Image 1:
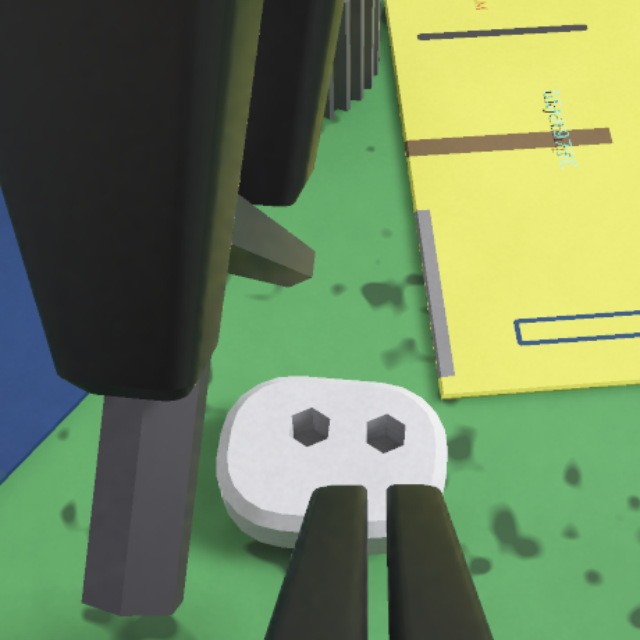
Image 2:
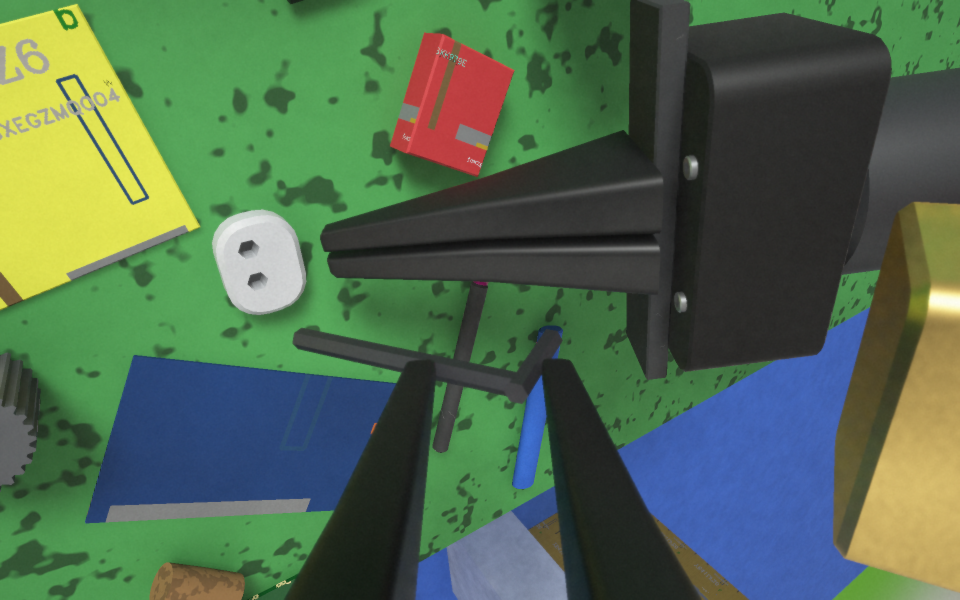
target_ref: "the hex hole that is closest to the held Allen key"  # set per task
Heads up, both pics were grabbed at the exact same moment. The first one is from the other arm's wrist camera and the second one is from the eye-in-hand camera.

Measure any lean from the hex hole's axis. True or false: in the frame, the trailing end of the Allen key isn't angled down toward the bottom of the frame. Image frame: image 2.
True
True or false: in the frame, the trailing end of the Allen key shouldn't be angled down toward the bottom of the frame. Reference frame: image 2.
False
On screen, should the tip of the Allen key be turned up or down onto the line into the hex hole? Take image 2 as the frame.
up
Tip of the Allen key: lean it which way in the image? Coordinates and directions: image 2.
Right
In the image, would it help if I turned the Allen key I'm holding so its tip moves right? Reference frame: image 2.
Yes
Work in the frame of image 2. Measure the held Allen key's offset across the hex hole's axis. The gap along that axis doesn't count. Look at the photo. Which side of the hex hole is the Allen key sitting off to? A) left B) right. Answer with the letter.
B
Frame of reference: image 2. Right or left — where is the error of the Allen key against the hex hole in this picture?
Right
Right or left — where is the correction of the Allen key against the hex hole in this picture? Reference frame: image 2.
Left
